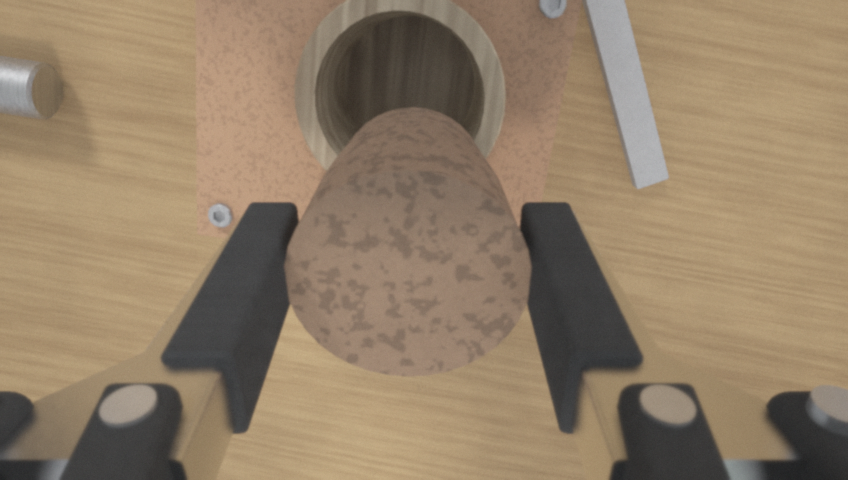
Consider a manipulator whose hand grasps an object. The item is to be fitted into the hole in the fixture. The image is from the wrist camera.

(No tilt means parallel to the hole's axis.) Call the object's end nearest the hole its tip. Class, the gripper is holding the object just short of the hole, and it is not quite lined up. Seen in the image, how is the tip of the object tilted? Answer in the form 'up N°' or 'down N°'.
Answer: up 10°
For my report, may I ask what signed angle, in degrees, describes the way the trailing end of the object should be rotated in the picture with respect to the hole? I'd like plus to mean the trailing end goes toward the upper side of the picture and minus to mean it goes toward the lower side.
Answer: +10°
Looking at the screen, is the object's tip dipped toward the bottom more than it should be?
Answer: No
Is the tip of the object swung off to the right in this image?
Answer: No.
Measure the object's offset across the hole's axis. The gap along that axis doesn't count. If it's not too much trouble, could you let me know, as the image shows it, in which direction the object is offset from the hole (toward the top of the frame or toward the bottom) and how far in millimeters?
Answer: Toward the bottom of the frame, 14.1 mm
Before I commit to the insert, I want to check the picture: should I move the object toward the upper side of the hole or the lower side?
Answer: Move it toward the upper side in the picture.
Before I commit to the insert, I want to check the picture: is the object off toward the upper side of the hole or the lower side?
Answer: It's off toward the lower side in the picture.
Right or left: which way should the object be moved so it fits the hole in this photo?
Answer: left
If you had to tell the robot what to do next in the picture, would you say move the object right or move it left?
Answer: I'd say move it left.
